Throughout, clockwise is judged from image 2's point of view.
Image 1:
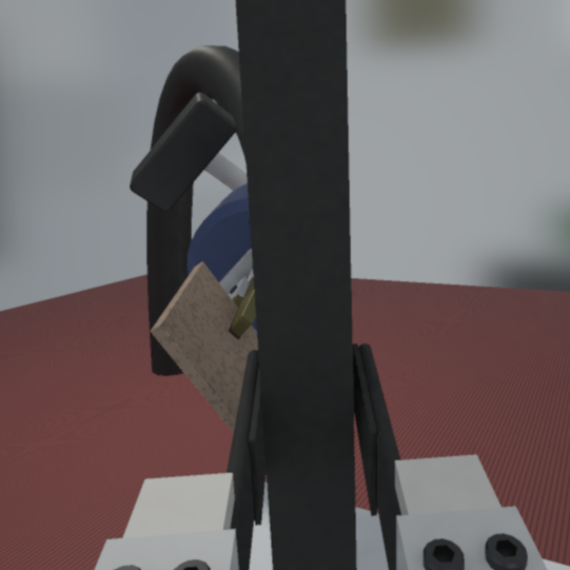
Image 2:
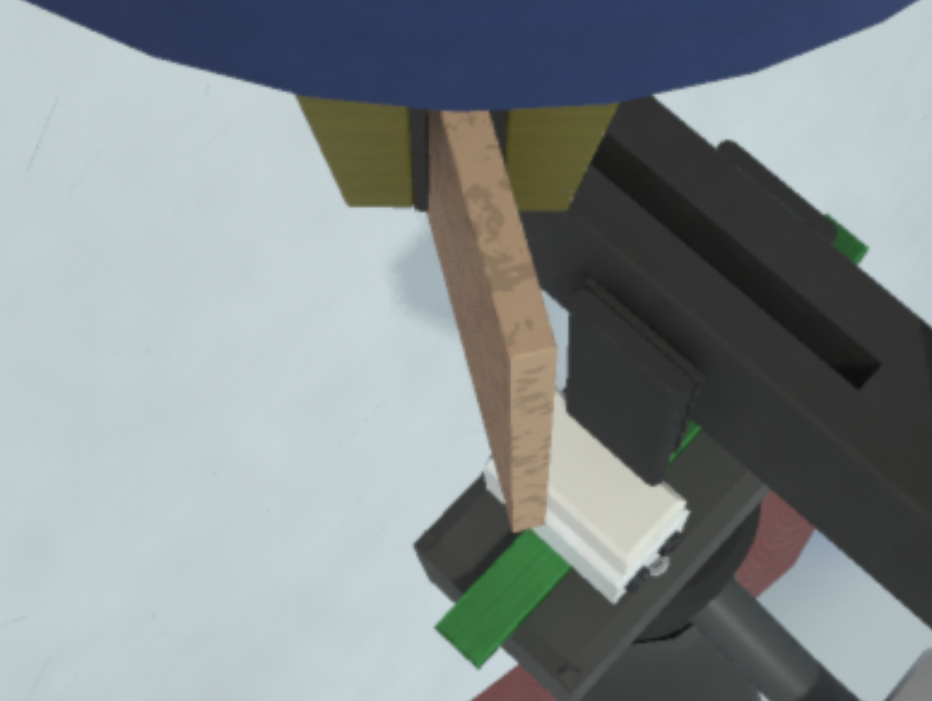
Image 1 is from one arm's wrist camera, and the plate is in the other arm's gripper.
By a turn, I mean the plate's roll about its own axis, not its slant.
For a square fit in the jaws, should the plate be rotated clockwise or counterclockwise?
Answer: clockwise
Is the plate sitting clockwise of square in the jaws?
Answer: no
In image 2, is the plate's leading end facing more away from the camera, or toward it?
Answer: away
